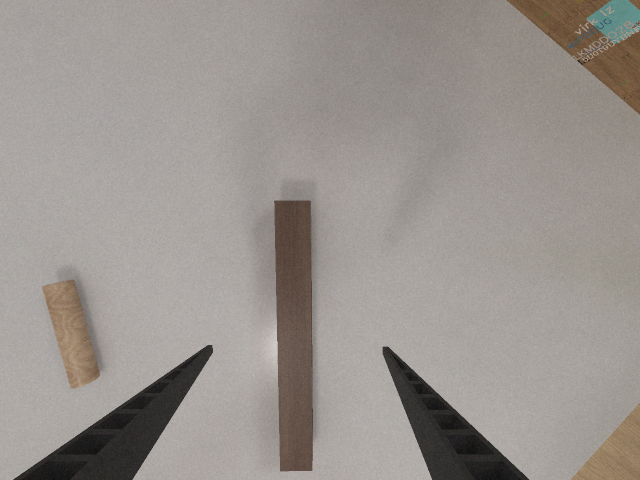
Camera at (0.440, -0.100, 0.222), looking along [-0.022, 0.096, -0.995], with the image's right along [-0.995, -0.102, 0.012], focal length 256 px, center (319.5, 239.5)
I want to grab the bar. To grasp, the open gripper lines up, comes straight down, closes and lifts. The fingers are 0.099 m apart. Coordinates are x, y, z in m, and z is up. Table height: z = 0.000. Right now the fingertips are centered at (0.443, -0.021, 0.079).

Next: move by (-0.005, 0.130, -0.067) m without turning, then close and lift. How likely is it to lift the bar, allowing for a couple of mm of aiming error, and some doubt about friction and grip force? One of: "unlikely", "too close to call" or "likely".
likely

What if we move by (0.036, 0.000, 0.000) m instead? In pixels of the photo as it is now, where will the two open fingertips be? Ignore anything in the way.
(150, 343) and (321, 344)

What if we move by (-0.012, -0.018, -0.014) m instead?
(242, 311) and (399, 312)
